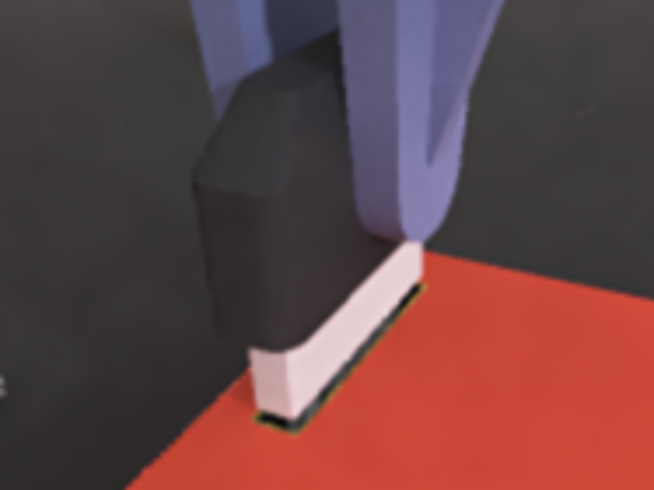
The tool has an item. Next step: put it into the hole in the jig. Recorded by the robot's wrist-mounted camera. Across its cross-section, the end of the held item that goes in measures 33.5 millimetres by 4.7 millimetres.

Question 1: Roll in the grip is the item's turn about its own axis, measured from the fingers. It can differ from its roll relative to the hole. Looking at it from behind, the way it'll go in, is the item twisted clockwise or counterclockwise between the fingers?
counterclockwise
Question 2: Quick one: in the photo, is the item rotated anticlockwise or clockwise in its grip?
It's rotated anticlockwise in its grip.
